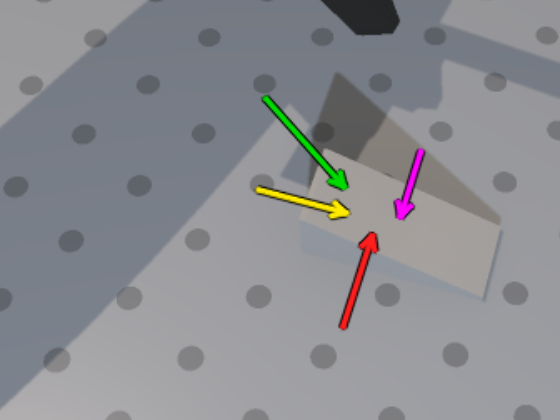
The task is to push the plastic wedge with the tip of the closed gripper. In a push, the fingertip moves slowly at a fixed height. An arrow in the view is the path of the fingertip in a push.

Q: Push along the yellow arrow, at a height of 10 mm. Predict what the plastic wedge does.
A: It slides along with almost no turn.
